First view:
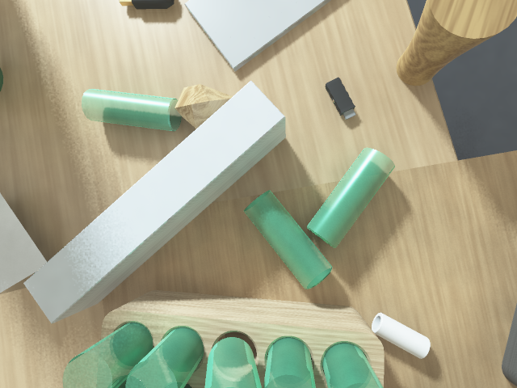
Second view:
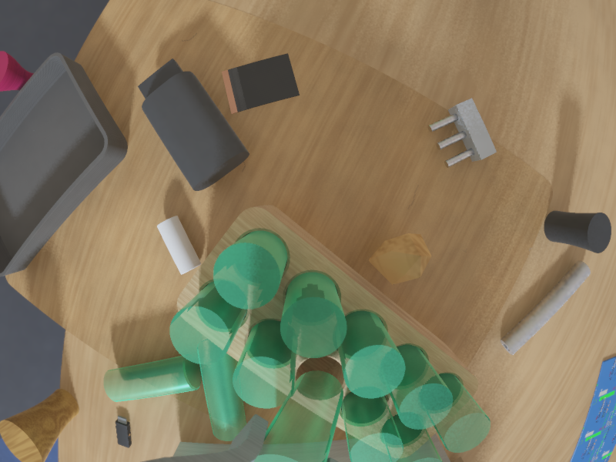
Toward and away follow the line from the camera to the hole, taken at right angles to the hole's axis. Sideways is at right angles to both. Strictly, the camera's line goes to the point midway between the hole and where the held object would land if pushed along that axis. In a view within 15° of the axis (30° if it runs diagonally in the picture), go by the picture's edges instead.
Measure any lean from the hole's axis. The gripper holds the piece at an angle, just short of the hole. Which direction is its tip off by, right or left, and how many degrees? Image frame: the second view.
Right, 11 degrees
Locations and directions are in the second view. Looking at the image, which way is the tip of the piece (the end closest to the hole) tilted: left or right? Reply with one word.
right
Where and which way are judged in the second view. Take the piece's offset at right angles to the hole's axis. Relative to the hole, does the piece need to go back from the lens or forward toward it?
Forward toward the lens, 2 mm.
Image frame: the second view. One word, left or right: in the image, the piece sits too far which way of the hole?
left
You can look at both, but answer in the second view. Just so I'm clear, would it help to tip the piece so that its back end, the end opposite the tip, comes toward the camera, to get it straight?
No
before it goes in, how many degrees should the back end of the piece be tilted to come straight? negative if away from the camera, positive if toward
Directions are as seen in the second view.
-7°
